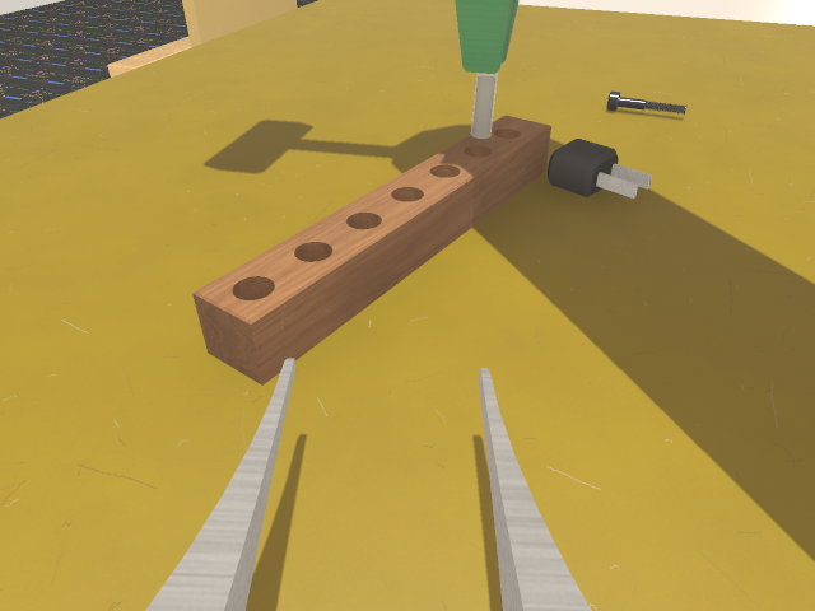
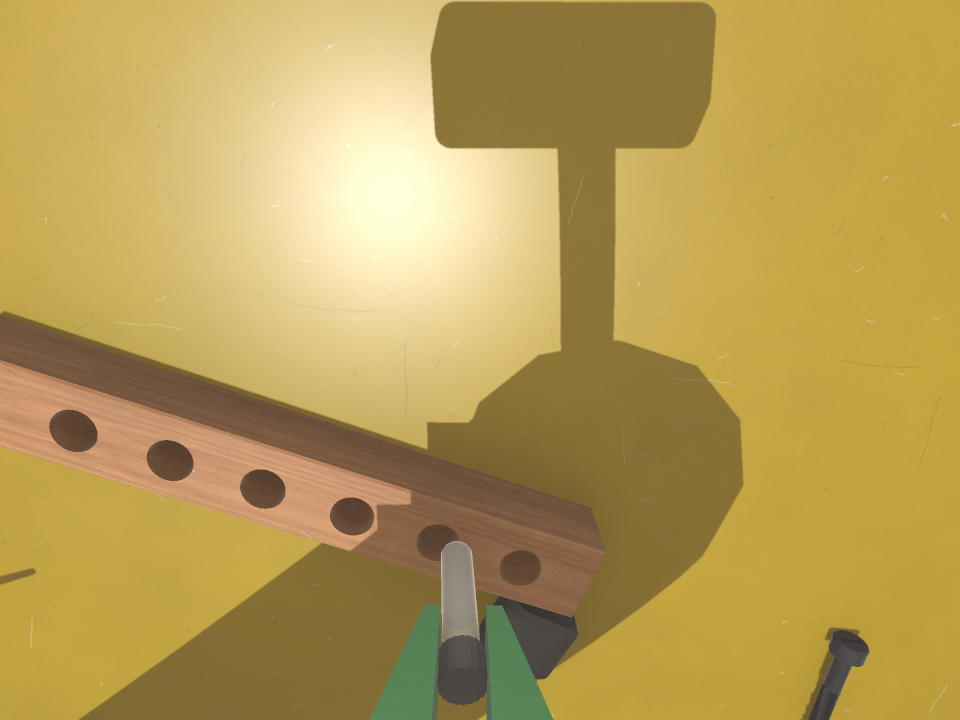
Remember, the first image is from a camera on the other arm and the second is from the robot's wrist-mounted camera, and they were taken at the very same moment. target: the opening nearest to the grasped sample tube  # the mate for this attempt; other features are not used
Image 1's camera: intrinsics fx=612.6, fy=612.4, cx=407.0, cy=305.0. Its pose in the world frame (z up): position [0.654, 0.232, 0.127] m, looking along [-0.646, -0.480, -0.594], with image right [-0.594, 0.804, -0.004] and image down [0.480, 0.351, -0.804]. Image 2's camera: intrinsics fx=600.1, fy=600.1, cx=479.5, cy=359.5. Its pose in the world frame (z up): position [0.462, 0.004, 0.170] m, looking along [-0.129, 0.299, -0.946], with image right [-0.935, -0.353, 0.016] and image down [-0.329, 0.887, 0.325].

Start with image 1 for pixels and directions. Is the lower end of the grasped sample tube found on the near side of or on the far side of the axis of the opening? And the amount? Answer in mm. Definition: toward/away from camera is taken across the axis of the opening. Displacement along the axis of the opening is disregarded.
far side, 5.4 mm
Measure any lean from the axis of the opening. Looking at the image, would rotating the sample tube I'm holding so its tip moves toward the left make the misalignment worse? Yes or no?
Yes
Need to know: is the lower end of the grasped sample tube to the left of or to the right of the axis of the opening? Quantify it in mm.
right, 0.7 mm
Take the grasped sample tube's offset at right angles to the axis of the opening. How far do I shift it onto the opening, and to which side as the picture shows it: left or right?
0.7 mm to the left
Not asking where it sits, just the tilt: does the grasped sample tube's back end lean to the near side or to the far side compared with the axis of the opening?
far side
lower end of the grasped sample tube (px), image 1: (480, 135)
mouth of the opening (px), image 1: (478, 151)
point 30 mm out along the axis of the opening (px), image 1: (482, 80)
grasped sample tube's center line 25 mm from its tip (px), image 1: (486, 75)
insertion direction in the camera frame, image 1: [0.00, 0.80, 0.59]
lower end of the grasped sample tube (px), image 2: (456, 552)
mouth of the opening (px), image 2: (437, 542)
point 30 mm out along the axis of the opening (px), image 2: (431, 619)
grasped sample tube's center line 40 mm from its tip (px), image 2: (462, 672)
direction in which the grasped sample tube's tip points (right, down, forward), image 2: [-0.07, -0.35, 0.93]
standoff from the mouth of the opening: 4.8 mm
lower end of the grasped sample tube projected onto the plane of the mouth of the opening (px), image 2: (456, 542)
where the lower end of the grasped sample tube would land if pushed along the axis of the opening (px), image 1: (479, 146)
